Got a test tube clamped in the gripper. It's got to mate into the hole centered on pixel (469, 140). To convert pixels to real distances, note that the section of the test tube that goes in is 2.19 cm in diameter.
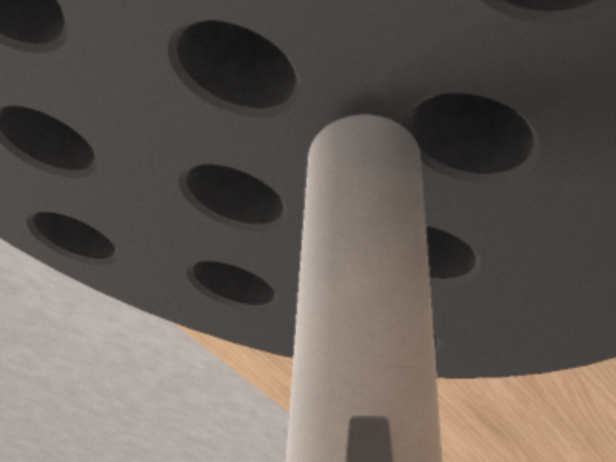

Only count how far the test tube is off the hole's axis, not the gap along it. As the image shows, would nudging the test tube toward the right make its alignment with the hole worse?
No

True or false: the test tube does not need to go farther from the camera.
True

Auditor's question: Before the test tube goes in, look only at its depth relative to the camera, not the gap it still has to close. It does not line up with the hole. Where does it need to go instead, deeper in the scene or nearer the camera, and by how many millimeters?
Nearer the camera, 5.5 mm

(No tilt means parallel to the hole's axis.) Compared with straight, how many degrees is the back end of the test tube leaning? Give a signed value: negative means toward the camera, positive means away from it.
-18°

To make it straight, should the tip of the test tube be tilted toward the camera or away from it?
The tip should be tilted 18° toward the camera.

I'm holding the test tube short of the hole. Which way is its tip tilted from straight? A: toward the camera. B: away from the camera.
B

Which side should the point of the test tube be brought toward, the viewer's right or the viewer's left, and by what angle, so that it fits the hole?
The viewer's right, 12°
